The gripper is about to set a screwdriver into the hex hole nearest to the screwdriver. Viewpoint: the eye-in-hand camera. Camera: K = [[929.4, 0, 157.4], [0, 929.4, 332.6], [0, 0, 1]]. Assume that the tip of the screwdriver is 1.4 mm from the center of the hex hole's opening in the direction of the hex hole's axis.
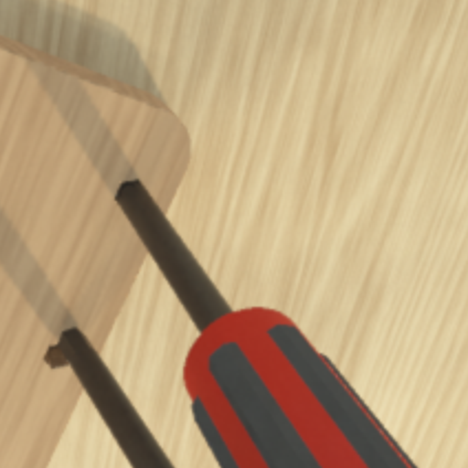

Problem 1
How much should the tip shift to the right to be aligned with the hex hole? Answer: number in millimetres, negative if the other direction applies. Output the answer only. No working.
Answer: -4.0

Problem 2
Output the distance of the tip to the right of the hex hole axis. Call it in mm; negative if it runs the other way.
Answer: 4.0

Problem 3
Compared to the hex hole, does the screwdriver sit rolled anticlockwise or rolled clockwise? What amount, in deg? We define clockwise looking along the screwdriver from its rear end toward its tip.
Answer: anticlockwise, 3 degrees

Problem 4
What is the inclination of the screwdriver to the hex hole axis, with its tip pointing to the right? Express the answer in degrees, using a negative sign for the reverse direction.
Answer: -6

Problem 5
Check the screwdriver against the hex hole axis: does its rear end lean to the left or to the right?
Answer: right

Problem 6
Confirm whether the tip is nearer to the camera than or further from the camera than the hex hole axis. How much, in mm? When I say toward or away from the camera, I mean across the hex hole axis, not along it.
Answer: nearer, 4.3 mm

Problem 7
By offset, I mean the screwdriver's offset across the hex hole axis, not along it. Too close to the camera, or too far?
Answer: Too close.
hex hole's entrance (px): [58, 356]
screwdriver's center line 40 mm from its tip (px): [133, 436]
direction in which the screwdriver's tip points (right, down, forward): [-0.38, -0.48, 0.79]
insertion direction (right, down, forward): [-0.29, -0.52, 0.81]
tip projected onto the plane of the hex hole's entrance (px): [69, 335]
